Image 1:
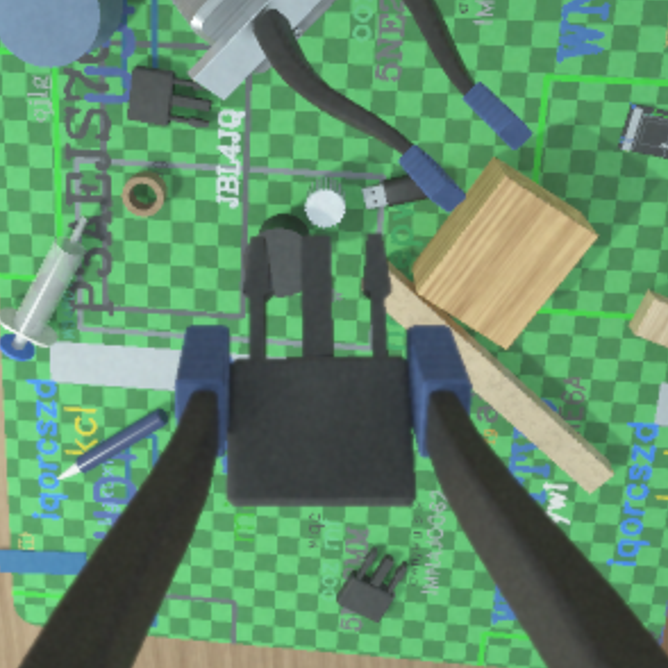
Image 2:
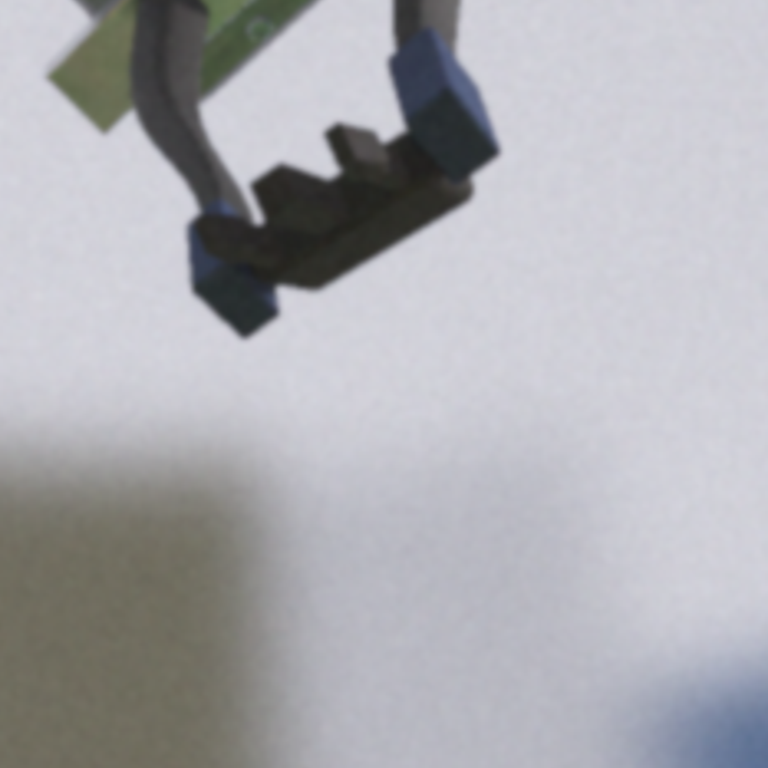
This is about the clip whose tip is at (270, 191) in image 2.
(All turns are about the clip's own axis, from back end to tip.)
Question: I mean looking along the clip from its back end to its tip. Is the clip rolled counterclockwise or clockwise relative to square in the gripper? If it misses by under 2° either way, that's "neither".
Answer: Counterclockwise
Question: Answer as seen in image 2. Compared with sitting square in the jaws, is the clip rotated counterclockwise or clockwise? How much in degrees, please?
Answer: Clockwise, 6°
